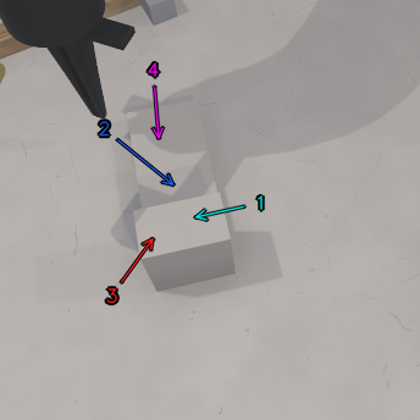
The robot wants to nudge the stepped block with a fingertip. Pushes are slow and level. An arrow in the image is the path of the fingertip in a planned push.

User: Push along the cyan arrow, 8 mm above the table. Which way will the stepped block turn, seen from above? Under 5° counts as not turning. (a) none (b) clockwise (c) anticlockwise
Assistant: a
